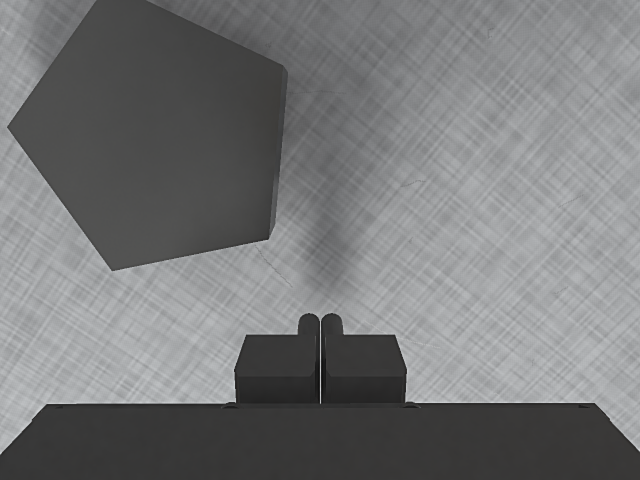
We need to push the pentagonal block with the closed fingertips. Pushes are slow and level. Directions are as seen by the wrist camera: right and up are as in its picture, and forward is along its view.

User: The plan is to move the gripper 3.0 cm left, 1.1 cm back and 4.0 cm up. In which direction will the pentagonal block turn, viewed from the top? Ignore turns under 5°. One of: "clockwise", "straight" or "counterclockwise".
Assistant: straight

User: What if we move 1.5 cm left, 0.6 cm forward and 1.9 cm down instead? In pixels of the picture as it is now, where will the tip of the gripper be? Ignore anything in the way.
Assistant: [271, 401]

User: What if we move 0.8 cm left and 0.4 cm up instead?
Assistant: [293, 333]

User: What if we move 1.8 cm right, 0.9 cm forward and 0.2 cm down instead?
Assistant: [377, 344]

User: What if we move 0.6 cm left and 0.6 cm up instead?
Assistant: [299, 326]
